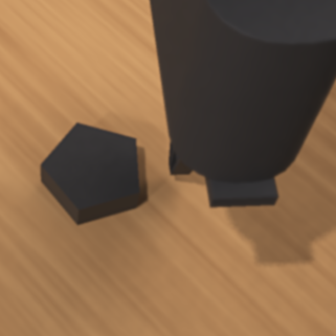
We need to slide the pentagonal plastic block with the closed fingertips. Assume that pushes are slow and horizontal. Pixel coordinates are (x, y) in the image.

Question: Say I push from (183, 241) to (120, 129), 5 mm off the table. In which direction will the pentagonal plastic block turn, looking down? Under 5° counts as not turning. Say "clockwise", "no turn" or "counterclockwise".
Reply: counterclockwise
